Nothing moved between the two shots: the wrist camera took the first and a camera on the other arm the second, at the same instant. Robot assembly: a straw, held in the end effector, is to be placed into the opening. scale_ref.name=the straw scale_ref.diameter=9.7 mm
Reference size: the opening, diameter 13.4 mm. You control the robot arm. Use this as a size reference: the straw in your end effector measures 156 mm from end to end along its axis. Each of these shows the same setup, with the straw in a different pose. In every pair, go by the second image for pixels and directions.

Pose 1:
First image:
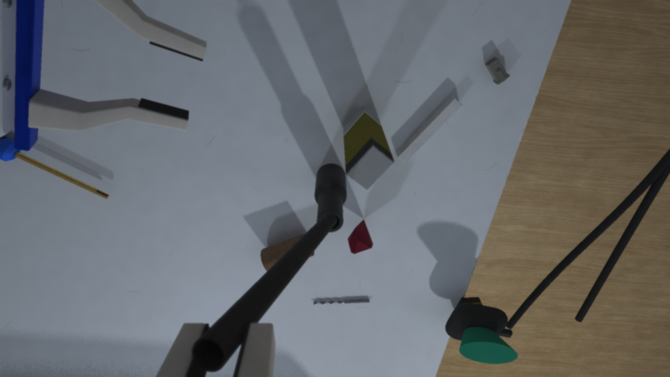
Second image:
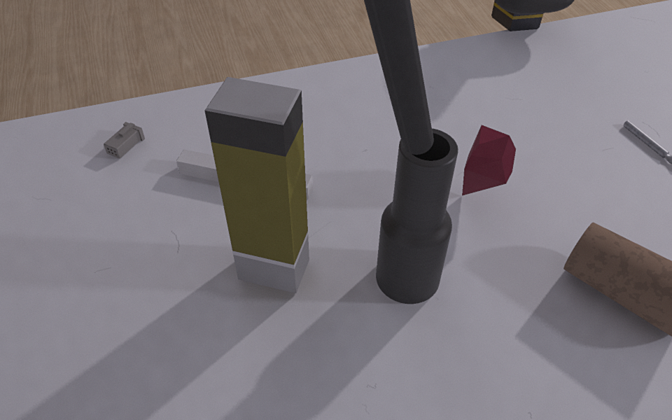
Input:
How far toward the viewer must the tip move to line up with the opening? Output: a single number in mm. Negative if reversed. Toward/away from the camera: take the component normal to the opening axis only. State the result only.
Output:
-2.4

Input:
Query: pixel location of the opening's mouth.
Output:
(428, 146)

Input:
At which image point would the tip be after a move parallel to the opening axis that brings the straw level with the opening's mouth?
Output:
(416, 149)

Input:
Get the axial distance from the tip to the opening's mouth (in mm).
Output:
3.8 mm

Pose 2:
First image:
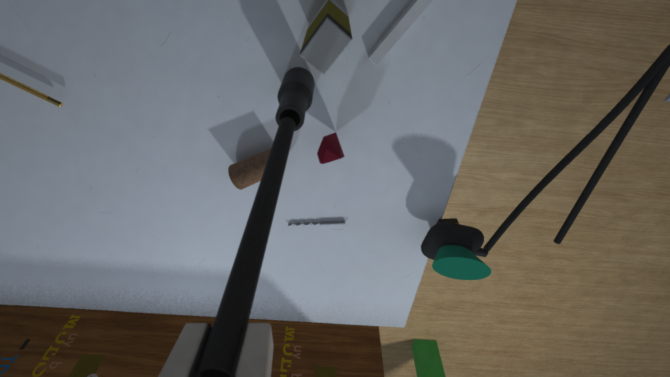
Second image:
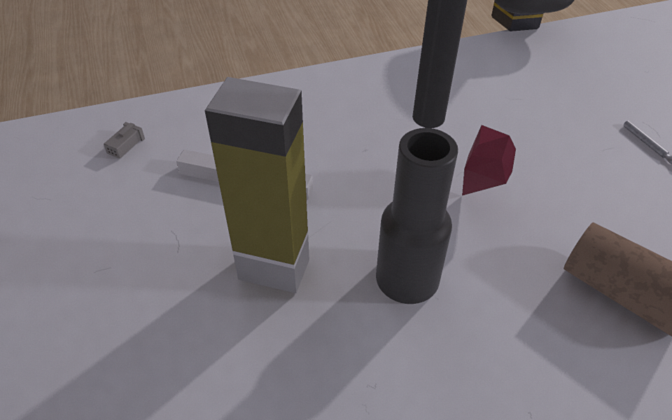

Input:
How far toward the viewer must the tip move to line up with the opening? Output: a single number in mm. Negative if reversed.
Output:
-1.0

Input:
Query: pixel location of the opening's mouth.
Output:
(428, 146)

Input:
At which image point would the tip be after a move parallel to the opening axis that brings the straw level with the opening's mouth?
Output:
(424, 147)

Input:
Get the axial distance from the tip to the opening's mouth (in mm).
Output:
12.0 mm
